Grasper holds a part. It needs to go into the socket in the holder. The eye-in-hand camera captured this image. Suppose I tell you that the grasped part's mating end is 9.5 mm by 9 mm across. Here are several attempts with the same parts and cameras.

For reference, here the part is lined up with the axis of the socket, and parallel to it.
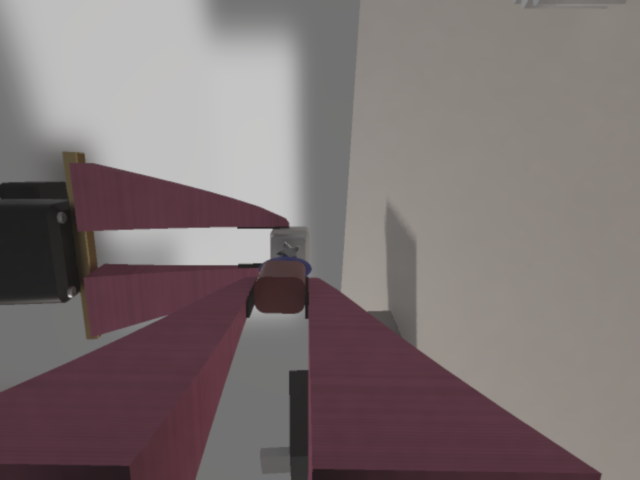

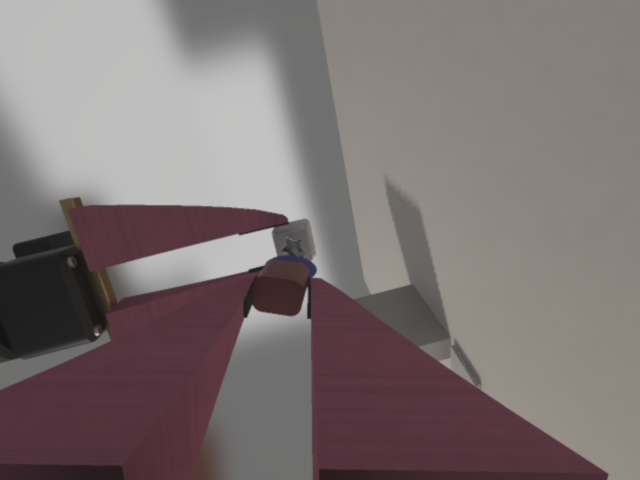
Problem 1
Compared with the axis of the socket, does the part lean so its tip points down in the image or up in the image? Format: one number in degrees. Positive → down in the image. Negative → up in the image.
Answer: -1.2
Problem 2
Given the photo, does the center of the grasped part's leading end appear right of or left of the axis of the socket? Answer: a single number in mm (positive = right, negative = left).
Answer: +2.0
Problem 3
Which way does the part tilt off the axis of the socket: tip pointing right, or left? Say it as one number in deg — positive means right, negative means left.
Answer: +5.5
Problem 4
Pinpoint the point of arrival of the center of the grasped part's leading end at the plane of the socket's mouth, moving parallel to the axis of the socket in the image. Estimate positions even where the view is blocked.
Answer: (297, 251)
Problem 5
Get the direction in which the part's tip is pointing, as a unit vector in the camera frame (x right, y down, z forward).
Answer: [0.10, -0.24, 0.97]

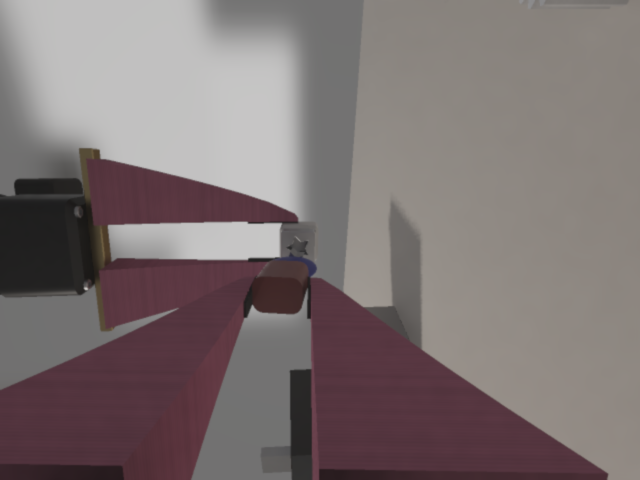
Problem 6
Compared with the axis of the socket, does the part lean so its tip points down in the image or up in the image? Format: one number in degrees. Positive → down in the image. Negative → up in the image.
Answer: -0.2
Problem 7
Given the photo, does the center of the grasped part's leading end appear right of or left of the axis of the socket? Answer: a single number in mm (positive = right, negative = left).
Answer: -0.5
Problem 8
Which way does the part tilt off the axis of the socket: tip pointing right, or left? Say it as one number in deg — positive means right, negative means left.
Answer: +5.4
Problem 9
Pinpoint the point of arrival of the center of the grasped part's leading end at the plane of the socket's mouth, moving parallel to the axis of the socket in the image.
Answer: (297, 251)
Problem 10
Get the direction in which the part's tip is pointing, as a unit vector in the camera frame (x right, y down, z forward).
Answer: [0.09, -0.22, 0.97]

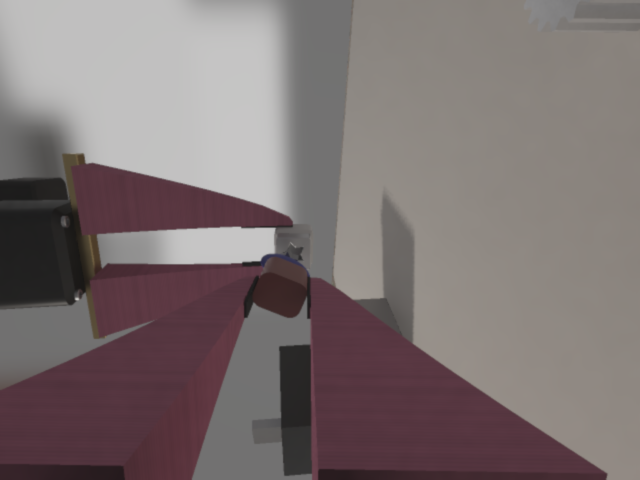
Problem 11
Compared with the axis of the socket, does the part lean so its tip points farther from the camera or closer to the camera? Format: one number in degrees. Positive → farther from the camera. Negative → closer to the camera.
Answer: +3.8
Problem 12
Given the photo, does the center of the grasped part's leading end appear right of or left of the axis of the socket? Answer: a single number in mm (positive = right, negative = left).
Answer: -2.6
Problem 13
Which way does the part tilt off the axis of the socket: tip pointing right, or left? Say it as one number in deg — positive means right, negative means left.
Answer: +2.2
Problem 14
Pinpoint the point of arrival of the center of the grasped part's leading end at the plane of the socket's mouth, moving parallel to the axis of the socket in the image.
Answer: (288, 251)
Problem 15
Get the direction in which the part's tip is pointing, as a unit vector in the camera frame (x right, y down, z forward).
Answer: [0.00, -0.22, 0.97]

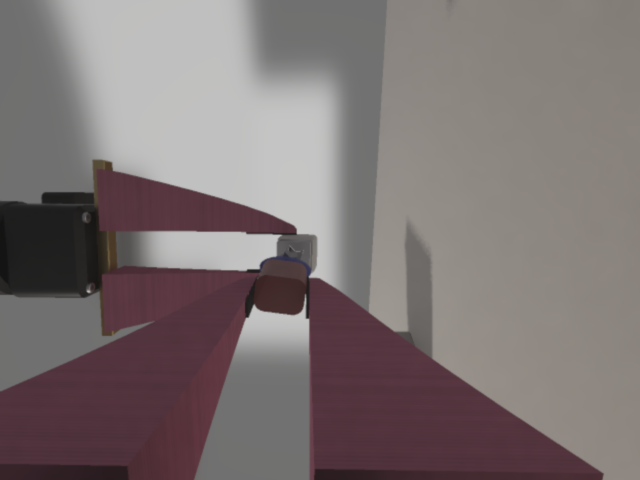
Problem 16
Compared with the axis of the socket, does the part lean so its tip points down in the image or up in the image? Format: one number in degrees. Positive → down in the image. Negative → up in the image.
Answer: -5.4
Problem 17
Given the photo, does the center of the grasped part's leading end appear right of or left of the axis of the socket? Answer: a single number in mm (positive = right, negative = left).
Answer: -1.2
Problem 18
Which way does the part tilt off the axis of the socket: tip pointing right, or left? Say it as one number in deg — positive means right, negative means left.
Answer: -6.0
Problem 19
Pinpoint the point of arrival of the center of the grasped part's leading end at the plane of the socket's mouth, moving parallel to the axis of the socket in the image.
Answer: (290, 254)
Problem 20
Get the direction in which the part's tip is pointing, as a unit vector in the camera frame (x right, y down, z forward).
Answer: [0.00, -0.22, 0.97]

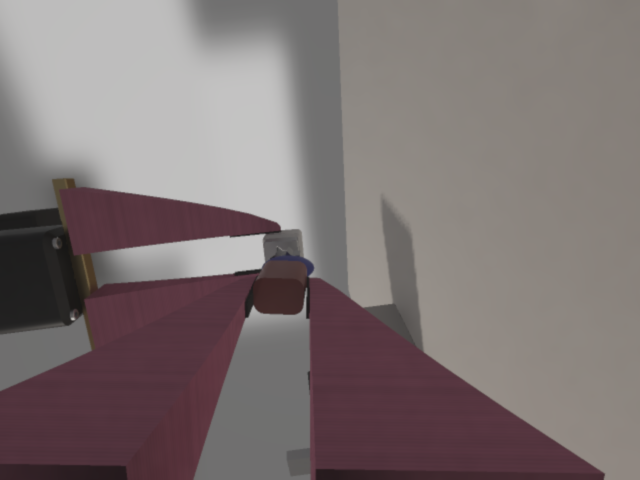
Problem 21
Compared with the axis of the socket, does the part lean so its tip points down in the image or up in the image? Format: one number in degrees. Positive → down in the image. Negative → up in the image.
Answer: -1.2
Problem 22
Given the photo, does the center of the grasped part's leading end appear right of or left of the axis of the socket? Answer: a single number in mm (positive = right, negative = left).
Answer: +5.2
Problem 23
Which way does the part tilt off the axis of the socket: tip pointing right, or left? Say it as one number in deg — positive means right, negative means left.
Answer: +2.6
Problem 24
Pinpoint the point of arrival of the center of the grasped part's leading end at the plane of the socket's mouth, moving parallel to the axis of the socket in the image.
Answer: (292, 251)
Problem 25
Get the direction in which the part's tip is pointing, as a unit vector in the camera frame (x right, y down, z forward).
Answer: [0.05, -0.24, 0.97]

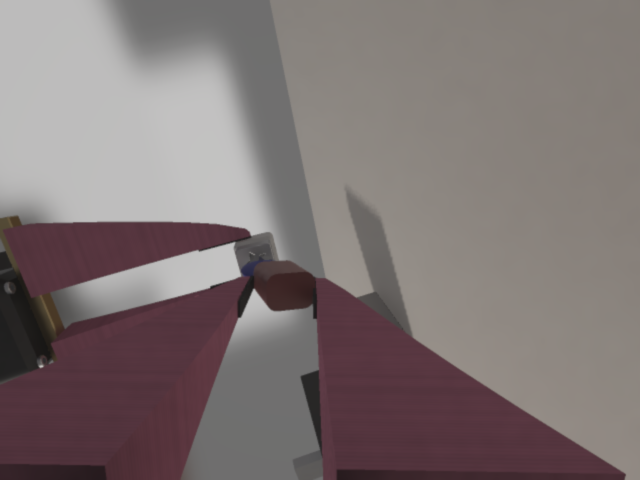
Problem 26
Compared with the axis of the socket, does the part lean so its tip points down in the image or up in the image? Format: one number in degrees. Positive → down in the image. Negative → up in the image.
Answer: +2.2
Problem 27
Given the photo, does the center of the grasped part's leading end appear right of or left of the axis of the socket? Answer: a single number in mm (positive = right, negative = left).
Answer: +0.8
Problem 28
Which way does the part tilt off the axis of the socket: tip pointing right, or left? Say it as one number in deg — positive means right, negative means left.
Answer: -13.7
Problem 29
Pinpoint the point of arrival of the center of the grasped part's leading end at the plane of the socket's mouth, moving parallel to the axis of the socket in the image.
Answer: (258, 260)
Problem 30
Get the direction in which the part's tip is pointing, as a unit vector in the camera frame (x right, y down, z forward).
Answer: [-0.34, -0.15, 0.93]
